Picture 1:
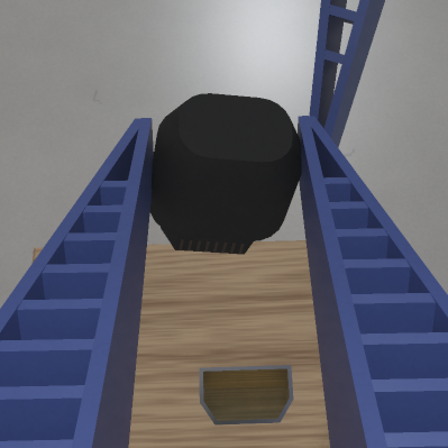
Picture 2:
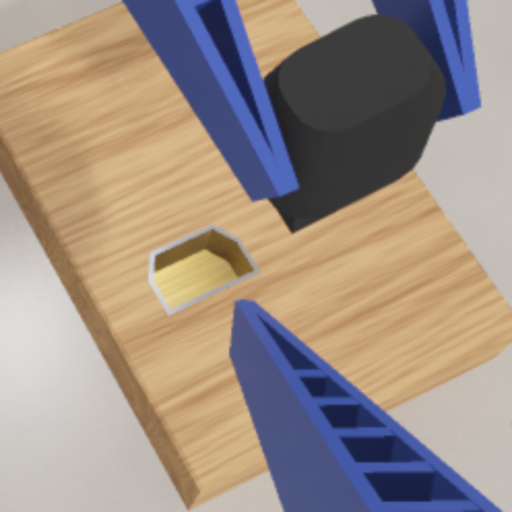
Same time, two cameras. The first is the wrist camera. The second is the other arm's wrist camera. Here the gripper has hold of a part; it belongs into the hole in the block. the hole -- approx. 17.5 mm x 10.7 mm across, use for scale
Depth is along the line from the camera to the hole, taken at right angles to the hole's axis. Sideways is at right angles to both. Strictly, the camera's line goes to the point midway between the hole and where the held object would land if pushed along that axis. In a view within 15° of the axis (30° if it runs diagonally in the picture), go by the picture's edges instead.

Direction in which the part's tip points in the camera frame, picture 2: [0.16, 0.30, 0.94]
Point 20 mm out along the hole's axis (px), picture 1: (247, 352)
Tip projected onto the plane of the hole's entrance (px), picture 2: (260, 304)
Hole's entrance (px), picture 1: (246, 394)
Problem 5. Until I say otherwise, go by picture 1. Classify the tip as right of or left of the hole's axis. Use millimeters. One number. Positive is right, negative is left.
-6.6
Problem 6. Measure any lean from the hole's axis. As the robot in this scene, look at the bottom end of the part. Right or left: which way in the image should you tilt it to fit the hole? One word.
right
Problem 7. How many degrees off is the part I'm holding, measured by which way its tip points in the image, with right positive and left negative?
-9°
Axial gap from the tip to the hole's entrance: 46.2 mm
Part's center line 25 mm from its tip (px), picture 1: (231, 143)
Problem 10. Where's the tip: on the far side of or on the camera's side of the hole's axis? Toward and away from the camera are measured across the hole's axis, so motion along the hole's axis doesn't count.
Far side
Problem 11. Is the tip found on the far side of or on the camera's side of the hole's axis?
Far side
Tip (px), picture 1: (209, 227)
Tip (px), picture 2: (326, 178)
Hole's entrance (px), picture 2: (198, 265)
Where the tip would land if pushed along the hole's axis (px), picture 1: (214, 343)
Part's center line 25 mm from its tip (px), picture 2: (349, 90)
